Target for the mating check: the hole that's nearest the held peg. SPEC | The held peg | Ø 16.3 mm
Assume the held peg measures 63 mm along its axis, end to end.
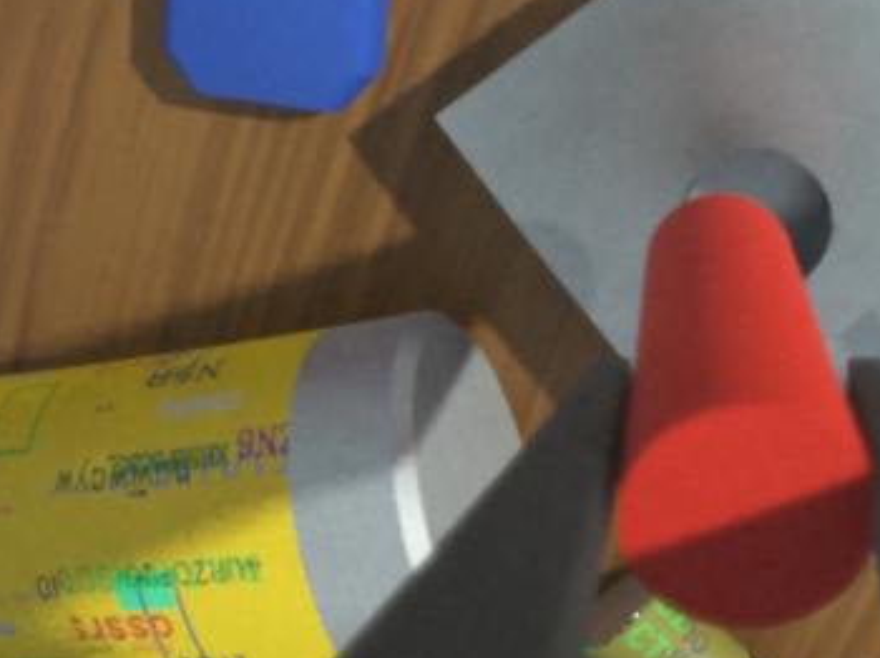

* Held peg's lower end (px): [719, 264]
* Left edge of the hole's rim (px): [682, 226]
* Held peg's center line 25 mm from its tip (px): [727, 335]
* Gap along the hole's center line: 24.4 mm
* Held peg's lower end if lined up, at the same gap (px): [766, 281]
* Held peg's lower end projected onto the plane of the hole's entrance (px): [718, 211]

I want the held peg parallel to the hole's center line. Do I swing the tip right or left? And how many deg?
1° right

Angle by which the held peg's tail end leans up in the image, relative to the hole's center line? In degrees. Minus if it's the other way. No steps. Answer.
1

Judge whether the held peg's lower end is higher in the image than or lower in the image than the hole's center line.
Higher

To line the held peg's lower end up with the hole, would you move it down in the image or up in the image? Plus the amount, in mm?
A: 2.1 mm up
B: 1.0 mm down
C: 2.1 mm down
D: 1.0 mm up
C

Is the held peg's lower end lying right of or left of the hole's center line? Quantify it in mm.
5.2 mm left

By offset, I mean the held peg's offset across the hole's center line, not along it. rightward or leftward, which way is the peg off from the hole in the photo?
leftward
